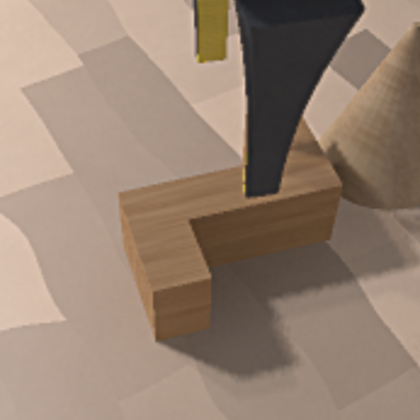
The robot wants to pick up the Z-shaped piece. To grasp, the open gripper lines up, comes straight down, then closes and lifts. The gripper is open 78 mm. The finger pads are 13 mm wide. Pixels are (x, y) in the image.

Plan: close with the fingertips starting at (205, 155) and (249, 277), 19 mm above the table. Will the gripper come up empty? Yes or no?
No
